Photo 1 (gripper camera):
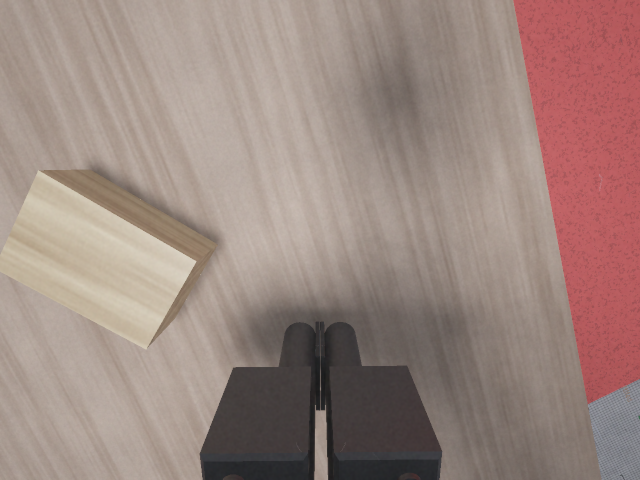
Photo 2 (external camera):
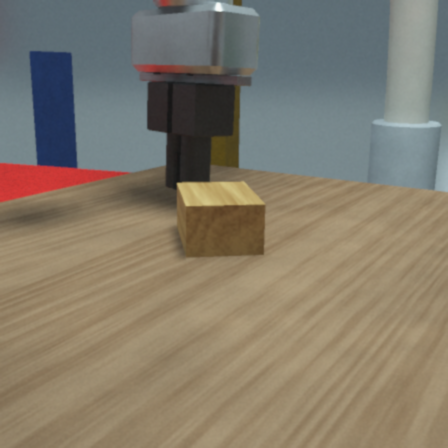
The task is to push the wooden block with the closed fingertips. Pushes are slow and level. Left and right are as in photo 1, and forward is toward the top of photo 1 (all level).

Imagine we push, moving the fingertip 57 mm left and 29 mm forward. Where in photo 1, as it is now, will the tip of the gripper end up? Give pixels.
(174, 278)

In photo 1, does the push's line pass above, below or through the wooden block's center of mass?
Through it

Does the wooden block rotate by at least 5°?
No
